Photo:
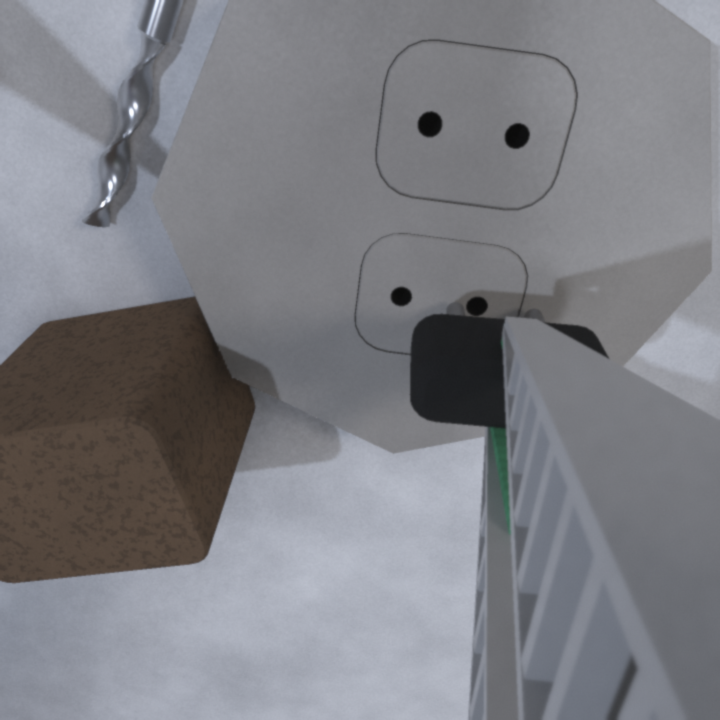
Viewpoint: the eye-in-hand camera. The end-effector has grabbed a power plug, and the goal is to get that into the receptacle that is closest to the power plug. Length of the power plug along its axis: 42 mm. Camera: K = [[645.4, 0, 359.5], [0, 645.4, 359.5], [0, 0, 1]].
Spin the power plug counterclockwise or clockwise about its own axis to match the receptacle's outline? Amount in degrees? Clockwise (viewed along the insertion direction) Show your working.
Across its tip, its midline runs from [446, 308] to [541, 316]
Matched to the receptacle, that would run from [447, 306] to [540, 319]
So it's rolled about 4° counterclockwise
Answer: clockwise, 4 degrees

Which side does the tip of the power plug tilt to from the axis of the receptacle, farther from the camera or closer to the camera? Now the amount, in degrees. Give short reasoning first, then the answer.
If it were straight, the power plug would be seen about 28° from end-on
It's seen about 25° from end-on
Its rear end leans 28 - 25 = 3° closer to the camera, so its tip points farther from the camera
Answer: farther, 3 degrees

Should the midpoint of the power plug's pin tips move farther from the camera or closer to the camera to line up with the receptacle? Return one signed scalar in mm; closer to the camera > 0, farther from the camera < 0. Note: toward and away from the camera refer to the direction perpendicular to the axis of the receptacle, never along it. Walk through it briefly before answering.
Tip at [493, 312], receptacle at [439, 301]
Gap along the axis ≈ 2.9 mm
Pushed straight in, it lands at [492, 307]
Its miss has a component of 16.8 px farther from the camera
Scale that way ≈ 3.6 px/mm
Offset = 16.8 / 3.6 = 4.7 mm
Answer: 4.7
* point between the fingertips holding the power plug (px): [509, 376]
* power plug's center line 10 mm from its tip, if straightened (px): [499, 332]
